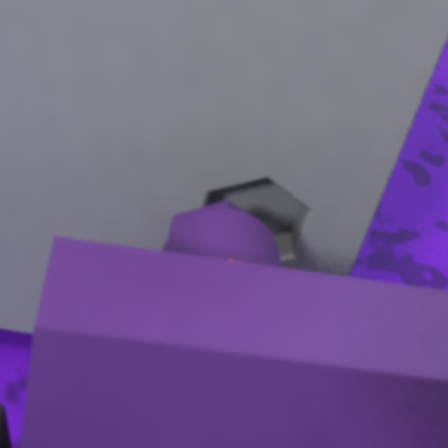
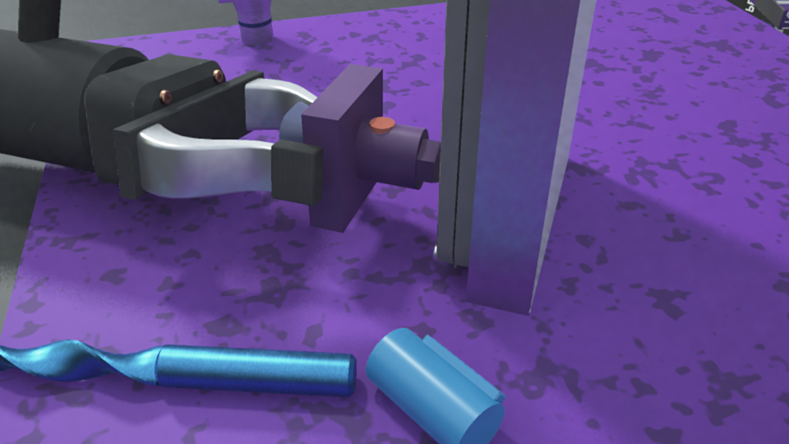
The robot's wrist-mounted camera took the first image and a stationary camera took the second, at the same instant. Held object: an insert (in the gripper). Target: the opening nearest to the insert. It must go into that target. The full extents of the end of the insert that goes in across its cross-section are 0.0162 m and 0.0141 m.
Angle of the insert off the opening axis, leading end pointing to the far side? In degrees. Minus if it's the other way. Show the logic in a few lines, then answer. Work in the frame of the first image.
Leading end at x=217, y=242
30 mm back along its center line: x=218, y=420
If it were straight, that would be at x=218, y=420
The difference has a component of 0.0 px to the near side
At about 5.89 px/mm, that's 0.0 / 5.89 = 0.0 mm
Its rear end leans asin(0.0 / 30) = 0° that way
So: 0
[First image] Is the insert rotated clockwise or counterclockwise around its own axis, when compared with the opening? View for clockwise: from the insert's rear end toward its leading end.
counterclockwise
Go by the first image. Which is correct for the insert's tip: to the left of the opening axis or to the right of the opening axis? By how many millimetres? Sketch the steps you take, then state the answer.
Leading end at x=217, y=242, opening at x=252, y=225
Gap along the axis ≈ 5.6 mm
Pushed straight in, it lands at x=217, y=216
Its miss has a component of 34.6 px left
Scale that way ≈ 6.89 px/mm
Offset = 34.6 / 6.89 = 5.0 mm
So: left, 5.0 mm
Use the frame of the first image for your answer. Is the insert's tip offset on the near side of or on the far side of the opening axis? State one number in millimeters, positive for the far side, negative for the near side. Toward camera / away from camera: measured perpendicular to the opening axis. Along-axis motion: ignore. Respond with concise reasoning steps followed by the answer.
The first image: leading end at x=217, y=242, opening at x=252, y=225
The second image: leading end at x=439, y=162, opening at x=451, y=175
Let g be the gap along the axis, d the offset away from the first image's camera, and s the offset to the right in the first image
s ≈ -5.0 mm
In the first image it looks 2.1 mm out along the axis: 0.65 g + 0.76 d + 0.02 s = 2.1
In the second image it looks 4.7 mm out along the axis: 0.98 g - 0.06 d + 0.17 s = 4.7
Solving: g = 5.5 mm, d = -1.9 mm
So: -1.9
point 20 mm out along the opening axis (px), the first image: x=257, y=327
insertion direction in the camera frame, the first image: [0.00, -0.53, 0.85]
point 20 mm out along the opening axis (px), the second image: x=393, y=164
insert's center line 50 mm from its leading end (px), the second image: x=303, y=139
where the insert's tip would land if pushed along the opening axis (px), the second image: x=455, y=165
